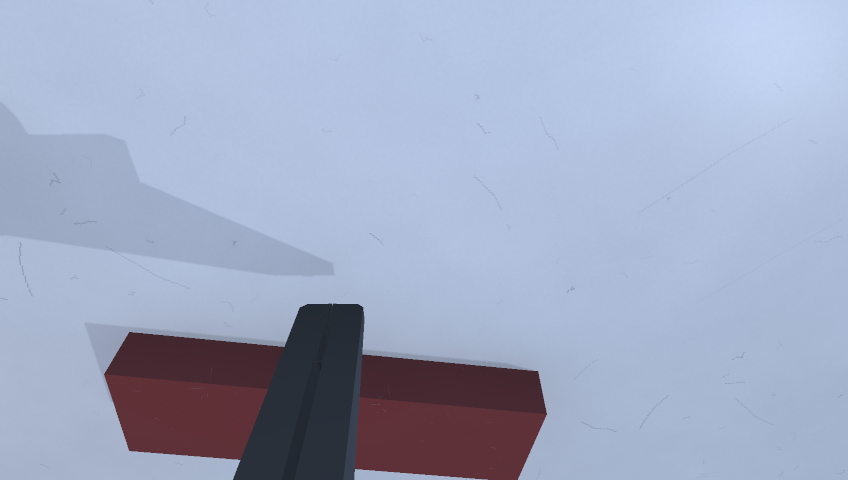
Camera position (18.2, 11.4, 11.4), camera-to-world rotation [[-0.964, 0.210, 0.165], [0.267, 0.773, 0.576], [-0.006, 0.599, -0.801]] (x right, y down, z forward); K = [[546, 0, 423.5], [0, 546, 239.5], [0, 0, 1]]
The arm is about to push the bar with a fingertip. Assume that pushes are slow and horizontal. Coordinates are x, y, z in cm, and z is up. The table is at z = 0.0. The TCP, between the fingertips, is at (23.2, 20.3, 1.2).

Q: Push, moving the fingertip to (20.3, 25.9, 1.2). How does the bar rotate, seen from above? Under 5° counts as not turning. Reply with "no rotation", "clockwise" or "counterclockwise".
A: clockwise
